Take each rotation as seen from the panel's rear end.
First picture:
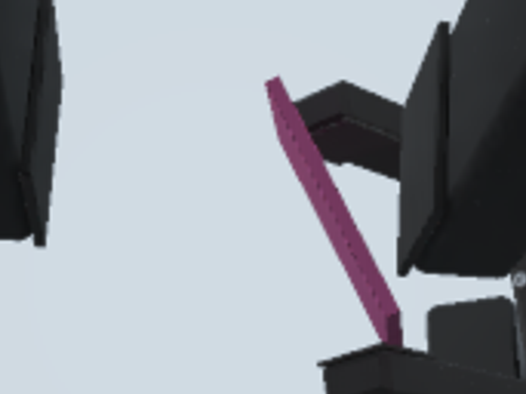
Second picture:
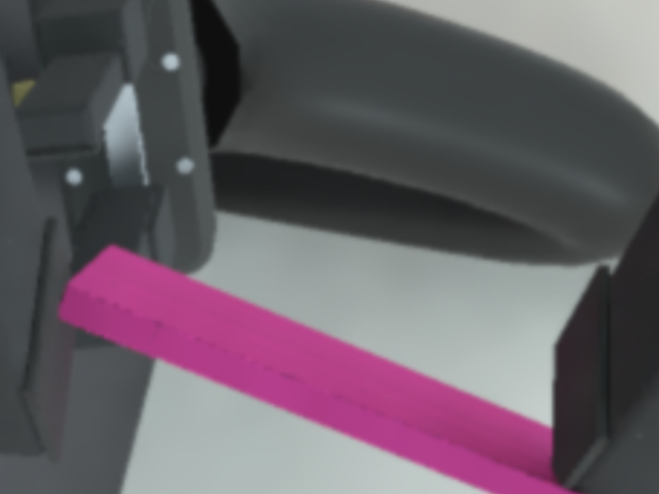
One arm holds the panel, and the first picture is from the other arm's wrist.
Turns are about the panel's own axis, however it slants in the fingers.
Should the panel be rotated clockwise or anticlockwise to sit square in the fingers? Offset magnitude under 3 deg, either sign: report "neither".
anticlockwise
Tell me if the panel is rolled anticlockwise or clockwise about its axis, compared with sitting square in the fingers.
clockwise
